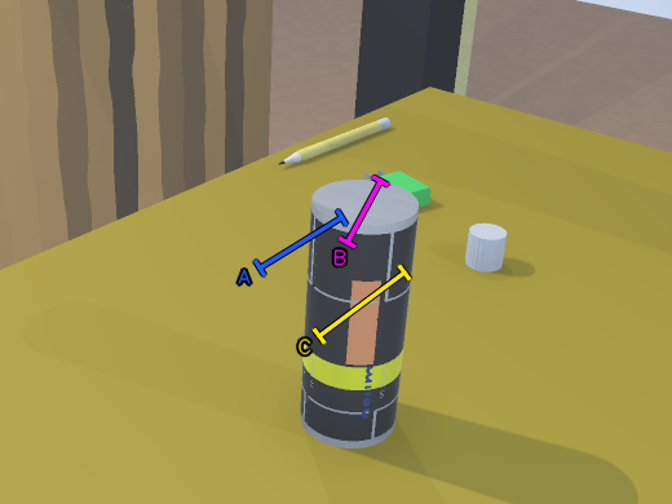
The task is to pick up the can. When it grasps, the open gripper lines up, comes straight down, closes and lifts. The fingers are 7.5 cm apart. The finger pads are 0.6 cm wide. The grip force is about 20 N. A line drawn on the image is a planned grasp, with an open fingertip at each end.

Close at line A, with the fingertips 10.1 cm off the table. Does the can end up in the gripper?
No.
